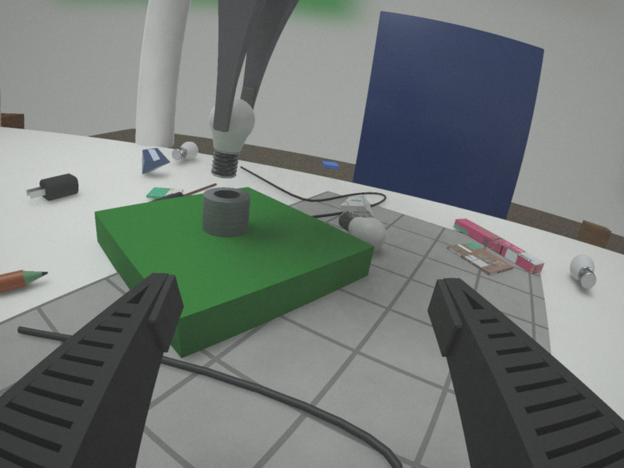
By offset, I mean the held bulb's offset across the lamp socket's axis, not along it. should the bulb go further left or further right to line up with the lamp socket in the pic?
further right
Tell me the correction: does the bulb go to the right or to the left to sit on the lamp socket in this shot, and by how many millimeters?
To the right, 3.2 millimeters
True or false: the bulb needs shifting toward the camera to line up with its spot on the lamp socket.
False
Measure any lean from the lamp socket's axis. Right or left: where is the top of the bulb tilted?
right
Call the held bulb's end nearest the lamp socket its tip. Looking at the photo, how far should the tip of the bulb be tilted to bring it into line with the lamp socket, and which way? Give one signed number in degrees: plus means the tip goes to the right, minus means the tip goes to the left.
4°
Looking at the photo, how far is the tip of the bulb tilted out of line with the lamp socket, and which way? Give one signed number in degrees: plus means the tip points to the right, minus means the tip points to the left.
-4°
